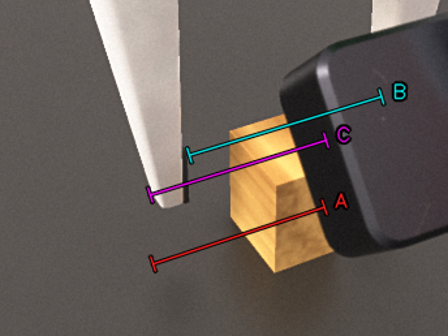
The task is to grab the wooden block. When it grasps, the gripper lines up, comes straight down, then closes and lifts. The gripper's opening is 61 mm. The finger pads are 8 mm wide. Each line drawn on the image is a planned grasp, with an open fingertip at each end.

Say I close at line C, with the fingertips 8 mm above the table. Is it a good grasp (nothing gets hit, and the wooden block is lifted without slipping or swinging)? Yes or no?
No
